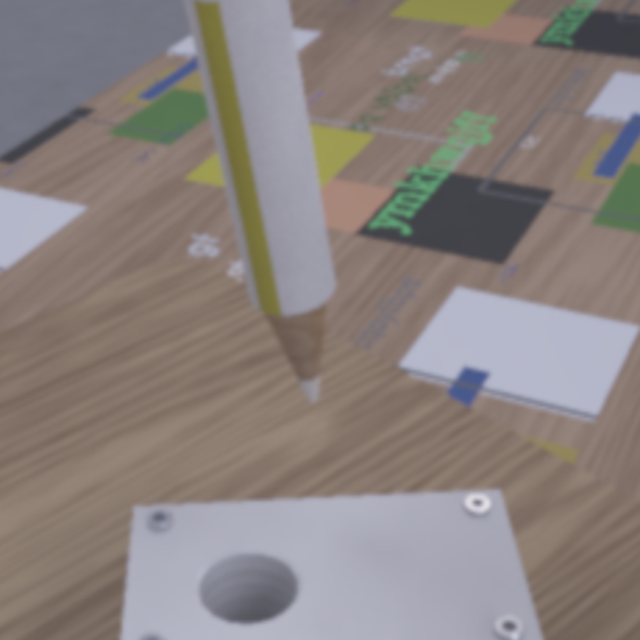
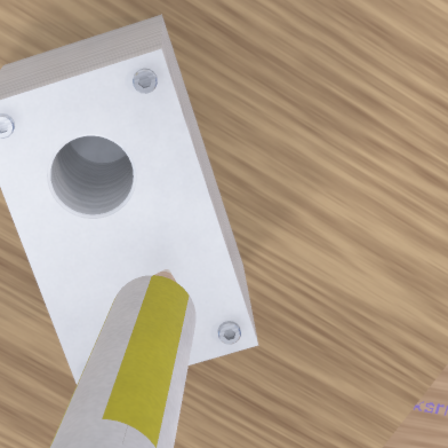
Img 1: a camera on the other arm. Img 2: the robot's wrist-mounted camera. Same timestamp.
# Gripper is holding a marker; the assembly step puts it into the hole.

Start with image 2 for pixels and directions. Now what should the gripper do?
Swing the marker's back end 6° to the right and 6° further from the camera, pivoting on its leading end. Move the marker 17.4 mm to the left and 7.0 mm nearer to the camera. Then guide it straight in.
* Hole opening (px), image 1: [248, 584]
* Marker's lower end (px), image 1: [313, 399]
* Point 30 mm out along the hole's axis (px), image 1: [239, 458]
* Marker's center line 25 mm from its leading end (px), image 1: [291, 285]
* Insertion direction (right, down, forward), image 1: [0.04, 0.82, 0.57]
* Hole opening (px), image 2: [91, 176]
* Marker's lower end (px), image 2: [166, 272]
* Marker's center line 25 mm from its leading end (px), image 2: [153, 318]
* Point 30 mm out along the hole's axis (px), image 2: [80, 226]
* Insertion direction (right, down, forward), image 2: [0.00, -0.26, 0.96]
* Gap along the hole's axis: 32.1 mm
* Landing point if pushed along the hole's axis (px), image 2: [166, 213]
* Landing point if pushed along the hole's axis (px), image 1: [316, 533]
